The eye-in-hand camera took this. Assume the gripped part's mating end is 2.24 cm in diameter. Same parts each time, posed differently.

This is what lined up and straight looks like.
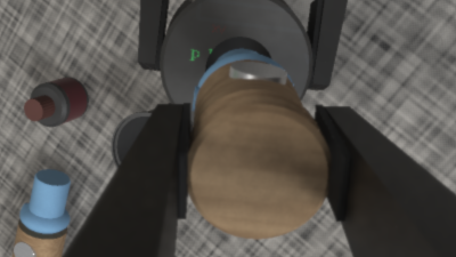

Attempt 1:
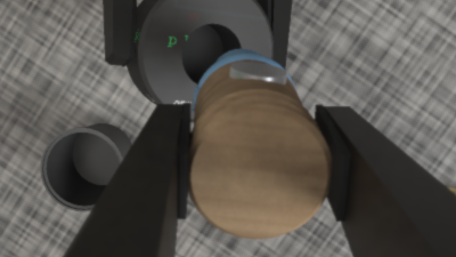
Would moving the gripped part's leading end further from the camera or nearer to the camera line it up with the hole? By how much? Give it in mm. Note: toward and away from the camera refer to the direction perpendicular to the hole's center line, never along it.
nearer, 2.0 mm
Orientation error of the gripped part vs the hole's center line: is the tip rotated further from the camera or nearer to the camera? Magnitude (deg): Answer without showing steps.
further, 16°
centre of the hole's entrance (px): (212, 56)
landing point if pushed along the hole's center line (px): (213, 70)
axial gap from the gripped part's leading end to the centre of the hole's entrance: 28.9 mm

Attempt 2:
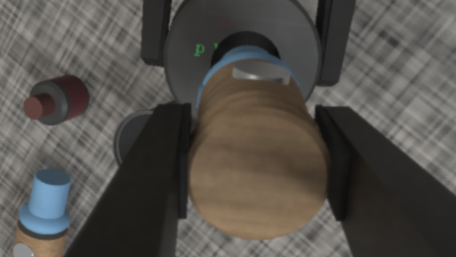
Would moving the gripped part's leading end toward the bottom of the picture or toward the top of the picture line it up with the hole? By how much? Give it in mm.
up, 2.2 mm
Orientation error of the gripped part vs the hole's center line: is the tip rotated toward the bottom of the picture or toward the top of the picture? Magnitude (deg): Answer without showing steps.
up, 1°
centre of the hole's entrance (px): (245, 66)
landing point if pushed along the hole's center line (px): (246, 71)
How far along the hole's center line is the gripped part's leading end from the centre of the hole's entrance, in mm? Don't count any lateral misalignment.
Can't tell exactly when looking along the axis: roughly 0 to 17 mm. A look from the side would settle it.

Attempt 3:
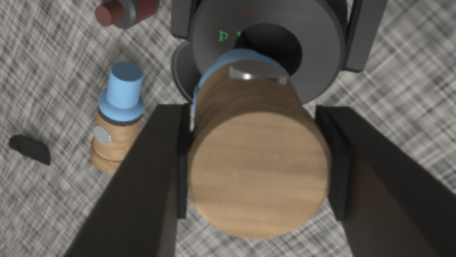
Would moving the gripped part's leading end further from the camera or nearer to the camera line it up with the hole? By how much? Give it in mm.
nearer, 4.0 mm
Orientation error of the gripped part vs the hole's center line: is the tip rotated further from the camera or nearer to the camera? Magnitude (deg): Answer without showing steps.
further, 21°
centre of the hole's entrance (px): (267, 53)
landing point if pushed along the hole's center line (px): (247, 57)
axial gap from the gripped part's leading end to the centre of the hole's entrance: 14.3 mm

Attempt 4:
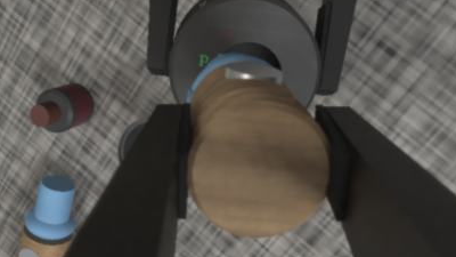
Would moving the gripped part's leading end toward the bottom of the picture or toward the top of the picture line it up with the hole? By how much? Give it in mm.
down, 0.4 mm
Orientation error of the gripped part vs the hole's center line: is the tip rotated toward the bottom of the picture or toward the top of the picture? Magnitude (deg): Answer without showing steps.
down, 1°
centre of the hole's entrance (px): (248, 75)
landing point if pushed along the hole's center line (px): (230, 74)
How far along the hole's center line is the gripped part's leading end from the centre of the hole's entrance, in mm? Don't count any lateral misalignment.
Can't tell exactly when looking along the axis: roughly 1 to 25 mm. A look from the side would settle it.

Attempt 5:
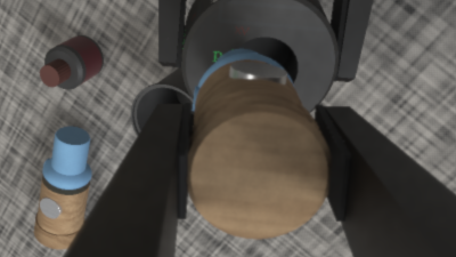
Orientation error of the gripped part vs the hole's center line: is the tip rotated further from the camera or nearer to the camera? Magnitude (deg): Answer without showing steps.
further, 10°
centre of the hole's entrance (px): (263, 69)
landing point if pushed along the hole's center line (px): (240, 70)
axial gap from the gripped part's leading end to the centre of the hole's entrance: 7.2 mm
